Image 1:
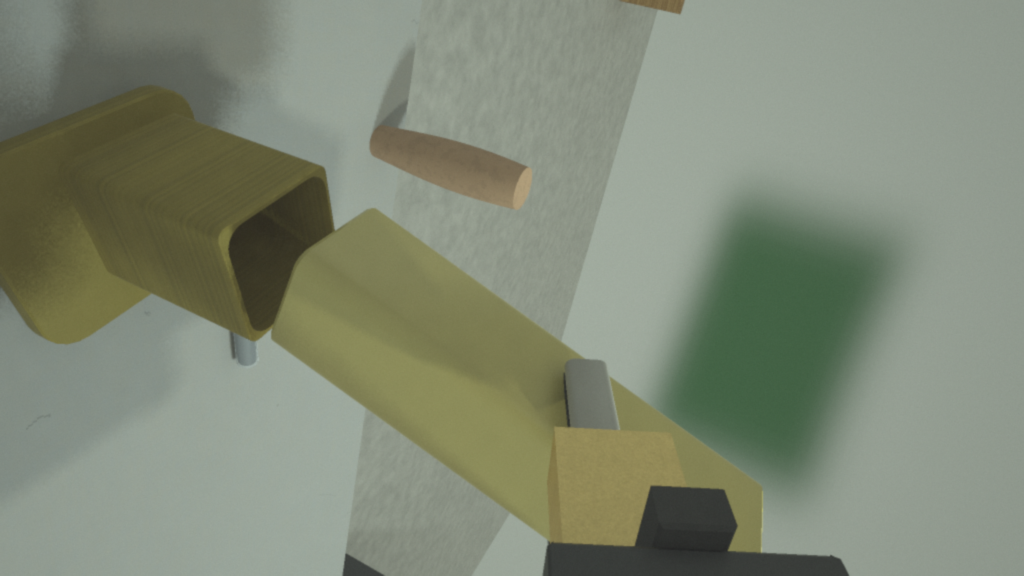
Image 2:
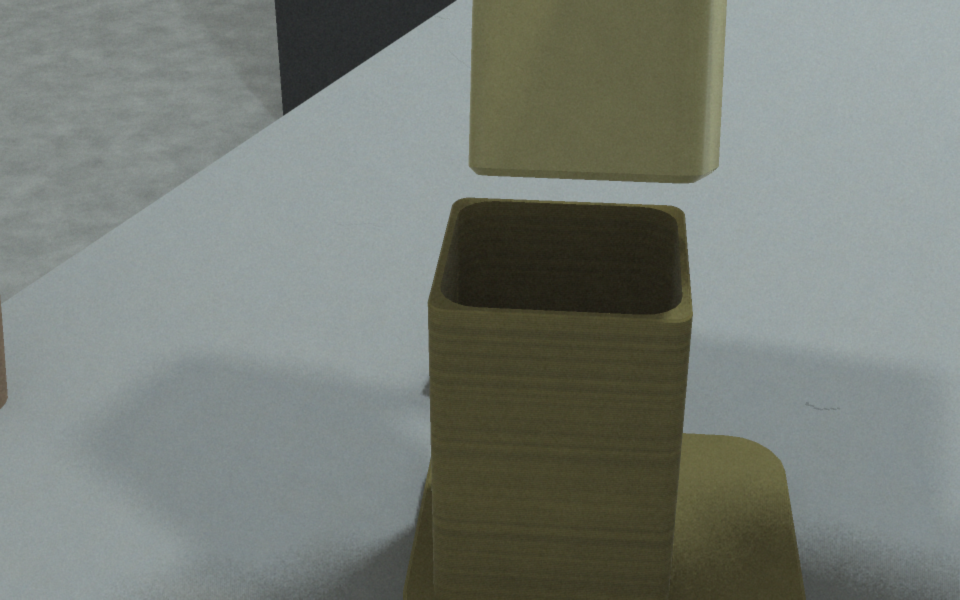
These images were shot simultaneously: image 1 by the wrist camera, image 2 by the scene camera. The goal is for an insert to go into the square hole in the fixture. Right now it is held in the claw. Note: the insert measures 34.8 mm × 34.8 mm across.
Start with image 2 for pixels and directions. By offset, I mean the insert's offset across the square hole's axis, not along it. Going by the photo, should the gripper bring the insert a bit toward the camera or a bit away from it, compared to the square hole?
A bit away from the camera, 4.9 mm.
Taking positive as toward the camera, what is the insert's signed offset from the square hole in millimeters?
+4.9 mm
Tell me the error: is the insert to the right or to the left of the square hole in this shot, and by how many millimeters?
To the right, 5.0 millimeters
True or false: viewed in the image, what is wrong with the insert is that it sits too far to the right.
True
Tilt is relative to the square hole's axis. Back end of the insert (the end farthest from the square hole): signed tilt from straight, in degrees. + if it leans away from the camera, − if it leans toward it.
21°
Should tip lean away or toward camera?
away
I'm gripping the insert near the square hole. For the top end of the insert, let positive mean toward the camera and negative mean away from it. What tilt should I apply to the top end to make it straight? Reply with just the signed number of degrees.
21
